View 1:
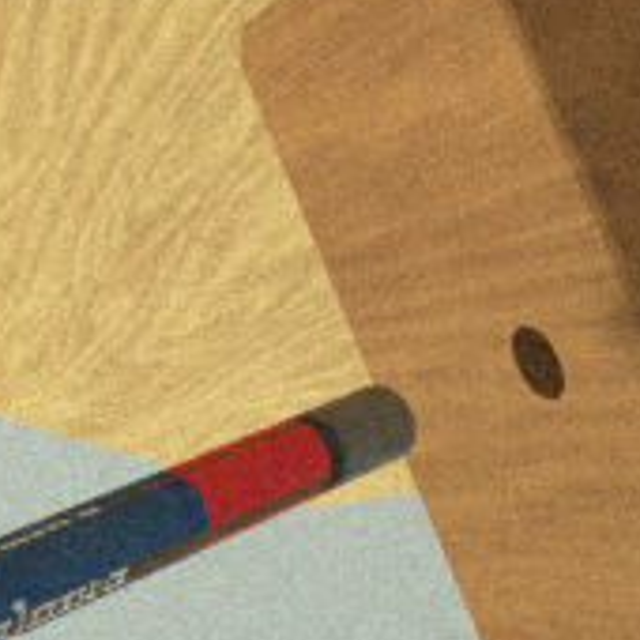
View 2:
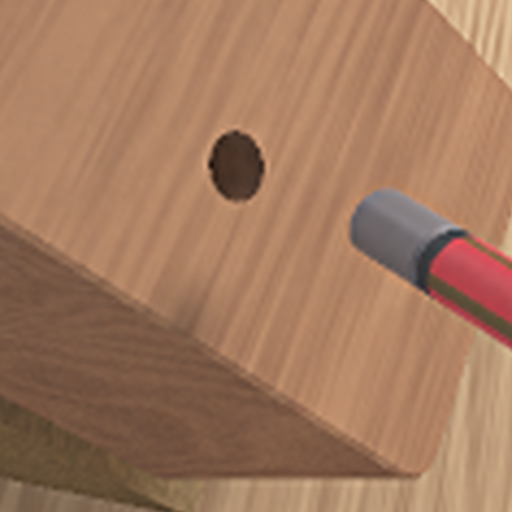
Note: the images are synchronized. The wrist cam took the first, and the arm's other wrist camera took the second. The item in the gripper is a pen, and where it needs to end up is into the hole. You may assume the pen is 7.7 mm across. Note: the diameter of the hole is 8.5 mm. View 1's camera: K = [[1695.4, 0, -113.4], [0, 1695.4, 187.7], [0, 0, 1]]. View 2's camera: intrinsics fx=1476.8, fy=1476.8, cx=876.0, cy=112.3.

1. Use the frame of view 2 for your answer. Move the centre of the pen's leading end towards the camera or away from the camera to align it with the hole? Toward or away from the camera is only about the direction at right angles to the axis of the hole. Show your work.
View 2: leading end at (374, 217), hole at (237, 166)
View 1: leading end at (387, 420), hole at (537, 363)
Let g be the gap along the axis, d the offset away from view 2's camera, and s the offset downward in view 2
s ≈ 7.2 mm
In view 2 it looks 13.3 mm out along the axis: 0.72 g + 0.7 d - 0.02 s = 13.3
In view 1 it looks -0.4 mm across the axis (down is positive): -0.88 d - 0.47 s = -0.4
Solving: g = 22.0 mm, d = -3.4 mm
Answer: away
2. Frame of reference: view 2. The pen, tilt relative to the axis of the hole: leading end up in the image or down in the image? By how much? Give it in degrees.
up, 24 degrees
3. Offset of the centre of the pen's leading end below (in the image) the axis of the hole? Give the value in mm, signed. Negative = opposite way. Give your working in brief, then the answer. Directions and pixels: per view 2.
Leading end at (374, 217), hole at (237, 166)
Gap along the axis ≈ 22.1 mm
Pushed straight in, it lands at (220, 229)
Its miss has a component of 61.3 px down in the image
Scale that way ≈ 8.57 px/mm
Offset = 61.3 / 8.57 = 7.2 mm
Answer: 7.2
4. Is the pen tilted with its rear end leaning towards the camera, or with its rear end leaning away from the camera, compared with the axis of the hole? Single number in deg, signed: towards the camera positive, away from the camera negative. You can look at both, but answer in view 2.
15
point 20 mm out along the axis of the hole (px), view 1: (376, 429)
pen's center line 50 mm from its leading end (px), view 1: (37, 573)
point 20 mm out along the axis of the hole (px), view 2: (374, 153)
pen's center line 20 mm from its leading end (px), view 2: (489, 289)
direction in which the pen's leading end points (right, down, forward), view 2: [-0.77, -0.33, 0.54]
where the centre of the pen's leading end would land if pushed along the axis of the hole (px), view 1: (572, 343)
